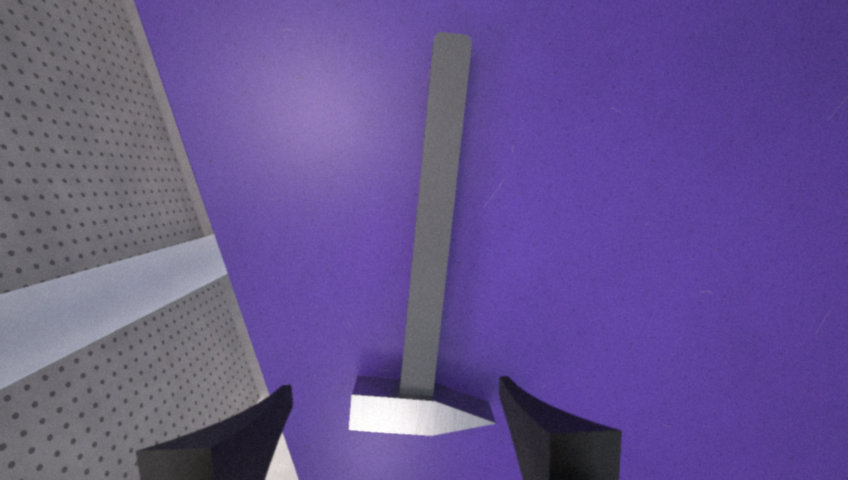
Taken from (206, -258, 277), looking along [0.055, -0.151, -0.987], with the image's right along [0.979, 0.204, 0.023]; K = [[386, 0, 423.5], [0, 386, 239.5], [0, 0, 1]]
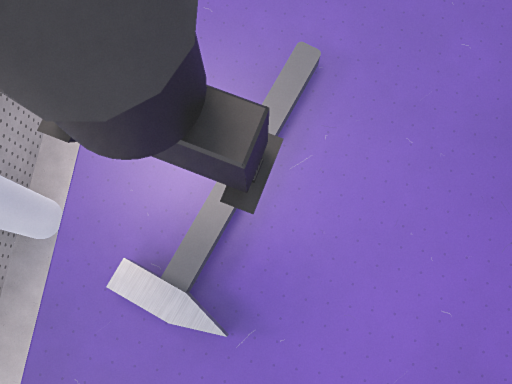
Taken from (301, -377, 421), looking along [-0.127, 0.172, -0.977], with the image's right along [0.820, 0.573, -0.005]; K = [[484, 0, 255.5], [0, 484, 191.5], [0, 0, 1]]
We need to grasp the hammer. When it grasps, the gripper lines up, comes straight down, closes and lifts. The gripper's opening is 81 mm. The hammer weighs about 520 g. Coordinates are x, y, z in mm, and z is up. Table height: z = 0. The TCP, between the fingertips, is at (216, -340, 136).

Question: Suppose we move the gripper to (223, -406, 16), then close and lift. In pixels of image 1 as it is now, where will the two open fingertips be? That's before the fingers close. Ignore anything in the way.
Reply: (340, 386) and (451, 382)

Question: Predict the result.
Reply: It's held firmly, and lifts cleanly.

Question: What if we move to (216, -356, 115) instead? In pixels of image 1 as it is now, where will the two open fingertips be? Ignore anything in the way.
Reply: (301, 400) and (480, 393)

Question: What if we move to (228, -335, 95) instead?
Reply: (344, 342) and (507, 336)

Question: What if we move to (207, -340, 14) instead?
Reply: (335, 295) and (450, 291)

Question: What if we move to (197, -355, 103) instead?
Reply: (270, 378) and (439, 371)
